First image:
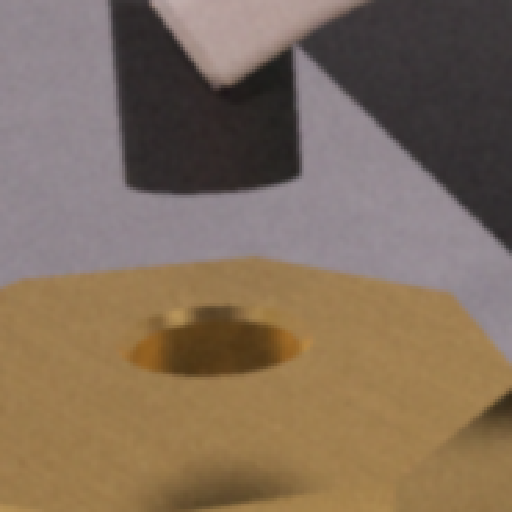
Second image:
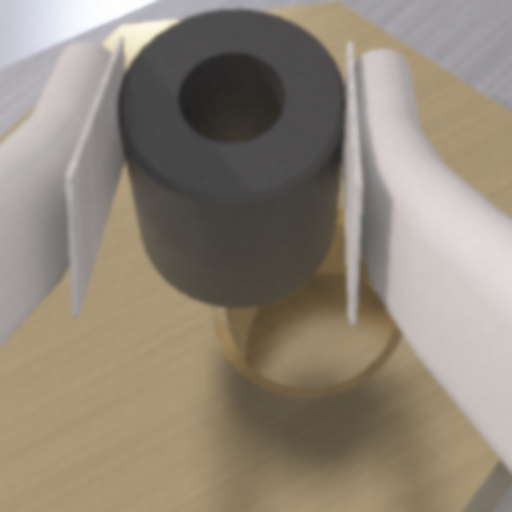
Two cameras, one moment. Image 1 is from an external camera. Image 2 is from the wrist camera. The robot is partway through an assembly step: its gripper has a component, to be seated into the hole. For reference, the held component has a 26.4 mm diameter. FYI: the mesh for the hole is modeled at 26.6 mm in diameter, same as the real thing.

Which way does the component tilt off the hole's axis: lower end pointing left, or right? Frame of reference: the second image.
Left
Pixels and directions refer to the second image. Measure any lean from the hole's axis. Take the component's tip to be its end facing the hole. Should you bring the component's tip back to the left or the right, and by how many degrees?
The right, 7°
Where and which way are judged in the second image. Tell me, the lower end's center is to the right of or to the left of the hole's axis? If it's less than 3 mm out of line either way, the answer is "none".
Left
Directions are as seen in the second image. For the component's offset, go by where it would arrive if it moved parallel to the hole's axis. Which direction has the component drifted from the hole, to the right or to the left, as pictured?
It has drifted to the left.
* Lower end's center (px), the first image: (214, 177)
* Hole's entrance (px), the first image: (216, 339)
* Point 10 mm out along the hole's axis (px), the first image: (213, 281)
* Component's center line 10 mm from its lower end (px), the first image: (209, 113)
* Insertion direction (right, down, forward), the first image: [-0.05, 0.94, 0.33]
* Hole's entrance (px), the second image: (310, 296)
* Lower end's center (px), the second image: (238, 213)
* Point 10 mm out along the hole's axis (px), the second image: (303, 269)
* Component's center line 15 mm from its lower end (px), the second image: (235, 156)
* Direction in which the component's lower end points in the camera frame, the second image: [-0.02, 0.63, 0.78]
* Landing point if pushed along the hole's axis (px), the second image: (267, 298)
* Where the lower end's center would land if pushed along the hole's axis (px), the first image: (222, 354)
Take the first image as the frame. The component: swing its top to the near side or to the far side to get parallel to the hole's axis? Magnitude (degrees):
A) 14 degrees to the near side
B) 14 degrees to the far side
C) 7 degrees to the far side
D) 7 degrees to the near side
D
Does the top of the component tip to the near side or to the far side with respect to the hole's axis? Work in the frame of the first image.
Far side
